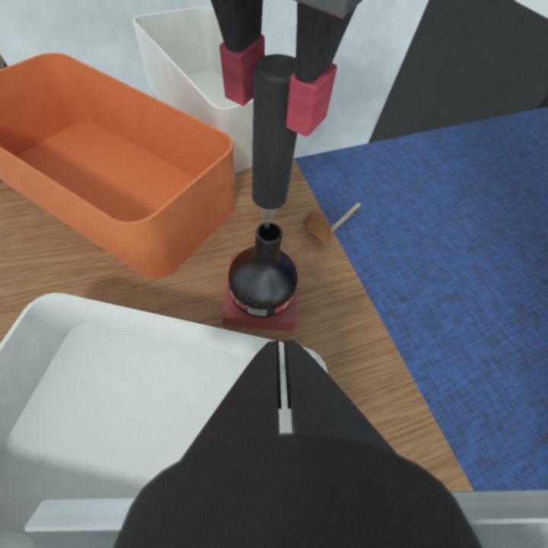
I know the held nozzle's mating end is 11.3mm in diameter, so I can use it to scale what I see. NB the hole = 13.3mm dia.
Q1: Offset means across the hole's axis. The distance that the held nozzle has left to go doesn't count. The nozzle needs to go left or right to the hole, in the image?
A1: Right

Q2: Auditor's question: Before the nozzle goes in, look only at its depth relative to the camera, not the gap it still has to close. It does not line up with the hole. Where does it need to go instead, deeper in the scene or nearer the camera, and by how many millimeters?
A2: Nearer the camera, 3.5 mm

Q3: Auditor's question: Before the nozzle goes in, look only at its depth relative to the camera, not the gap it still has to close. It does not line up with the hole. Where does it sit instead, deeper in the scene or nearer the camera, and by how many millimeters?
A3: Deeper in the scene, 3.5 mm

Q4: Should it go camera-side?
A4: Yes.
